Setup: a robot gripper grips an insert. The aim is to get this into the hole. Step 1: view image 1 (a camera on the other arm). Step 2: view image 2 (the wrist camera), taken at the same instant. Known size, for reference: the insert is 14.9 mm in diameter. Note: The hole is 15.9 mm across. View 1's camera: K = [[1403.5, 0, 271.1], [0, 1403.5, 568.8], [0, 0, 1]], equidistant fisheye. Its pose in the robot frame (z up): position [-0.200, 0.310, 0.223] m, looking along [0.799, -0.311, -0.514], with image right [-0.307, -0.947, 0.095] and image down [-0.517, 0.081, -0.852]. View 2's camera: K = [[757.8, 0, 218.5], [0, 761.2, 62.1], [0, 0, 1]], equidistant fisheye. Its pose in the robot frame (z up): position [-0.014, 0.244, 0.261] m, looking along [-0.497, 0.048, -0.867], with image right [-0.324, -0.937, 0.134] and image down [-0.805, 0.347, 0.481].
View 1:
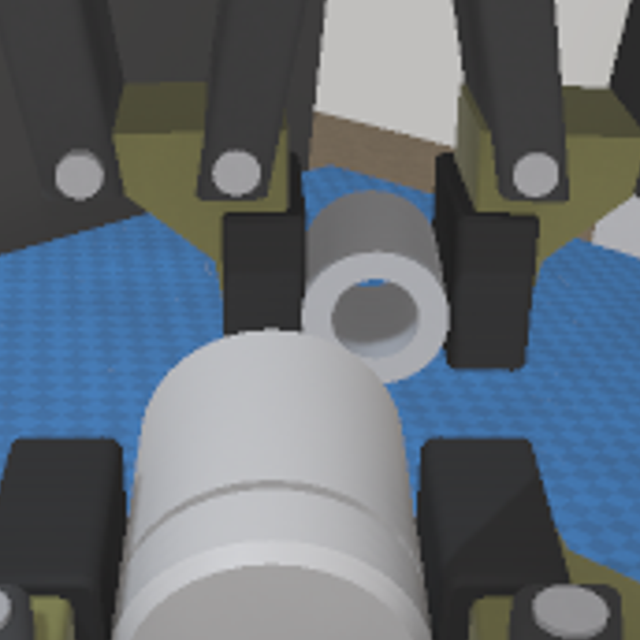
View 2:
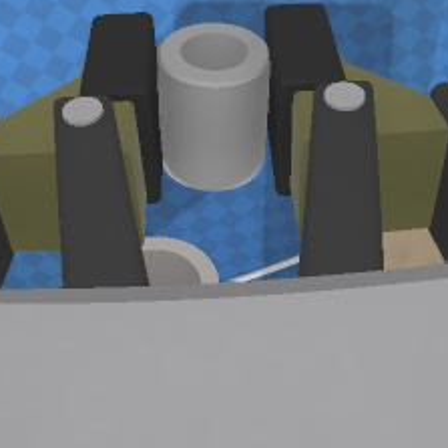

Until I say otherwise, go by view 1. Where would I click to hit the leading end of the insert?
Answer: x=375, y=319

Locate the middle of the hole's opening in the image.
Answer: x=271, y=446

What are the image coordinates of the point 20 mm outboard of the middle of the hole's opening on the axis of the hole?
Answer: x=271, y=336

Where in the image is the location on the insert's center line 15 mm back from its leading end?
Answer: x=371, y=260

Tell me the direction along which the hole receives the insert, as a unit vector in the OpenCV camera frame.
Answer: [0.00, 0.60, -0.80]

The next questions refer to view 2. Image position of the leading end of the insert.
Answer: x=212, y=155

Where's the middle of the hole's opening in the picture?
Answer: x=153, y=285

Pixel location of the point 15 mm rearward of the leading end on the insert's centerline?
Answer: x=213, y=68

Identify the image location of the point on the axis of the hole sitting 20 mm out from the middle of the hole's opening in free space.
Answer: x=143, y=201

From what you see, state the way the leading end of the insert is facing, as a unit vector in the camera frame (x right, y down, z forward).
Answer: [-0.02, 0.83, 0.56]

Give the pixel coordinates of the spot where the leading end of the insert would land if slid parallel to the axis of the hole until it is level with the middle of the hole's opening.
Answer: x=216, y=275

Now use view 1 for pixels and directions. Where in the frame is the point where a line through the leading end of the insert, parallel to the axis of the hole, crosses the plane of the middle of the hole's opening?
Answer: x=395, y=463

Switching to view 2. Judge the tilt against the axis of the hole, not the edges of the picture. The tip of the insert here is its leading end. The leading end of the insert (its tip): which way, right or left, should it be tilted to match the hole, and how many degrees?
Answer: Right, 1.9°

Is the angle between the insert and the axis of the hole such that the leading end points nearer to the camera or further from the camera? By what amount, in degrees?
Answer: Nearer, 0.7°

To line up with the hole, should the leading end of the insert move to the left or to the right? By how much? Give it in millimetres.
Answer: Left, 10.6 mm

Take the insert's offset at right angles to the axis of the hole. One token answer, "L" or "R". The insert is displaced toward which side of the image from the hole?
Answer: R

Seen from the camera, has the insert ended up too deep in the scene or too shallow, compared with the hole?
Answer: Too deep

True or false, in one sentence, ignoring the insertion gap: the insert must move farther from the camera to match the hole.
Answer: False, it must not move farther from the camera.
